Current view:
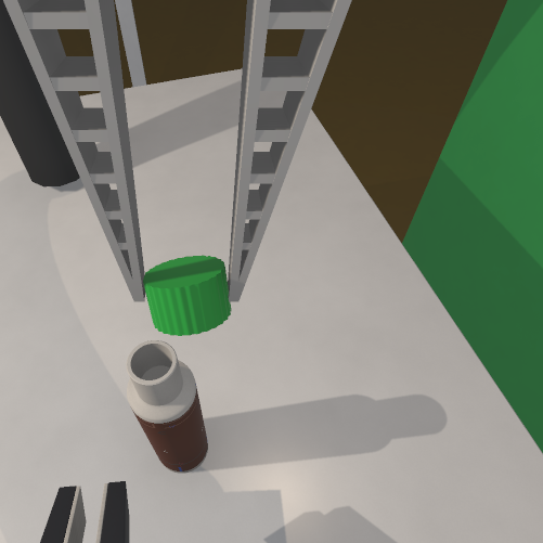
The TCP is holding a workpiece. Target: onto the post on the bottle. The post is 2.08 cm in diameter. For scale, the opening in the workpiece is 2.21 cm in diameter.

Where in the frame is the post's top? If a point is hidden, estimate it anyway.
(151, 361)

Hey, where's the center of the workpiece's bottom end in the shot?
(192, 315)

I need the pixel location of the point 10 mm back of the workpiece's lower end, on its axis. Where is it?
(186, 287)

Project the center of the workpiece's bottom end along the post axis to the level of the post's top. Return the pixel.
(200, 363)

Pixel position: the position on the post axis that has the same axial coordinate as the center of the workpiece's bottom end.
(134, 313)

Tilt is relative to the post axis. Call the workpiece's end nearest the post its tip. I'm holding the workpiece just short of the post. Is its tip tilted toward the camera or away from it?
Toward the camera.

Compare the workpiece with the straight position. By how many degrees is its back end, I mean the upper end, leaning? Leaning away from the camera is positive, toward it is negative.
+26°

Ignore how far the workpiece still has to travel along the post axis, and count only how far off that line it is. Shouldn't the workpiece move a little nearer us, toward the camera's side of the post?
No

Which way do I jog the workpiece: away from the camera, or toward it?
away

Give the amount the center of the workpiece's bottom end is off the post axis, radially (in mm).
20 mm
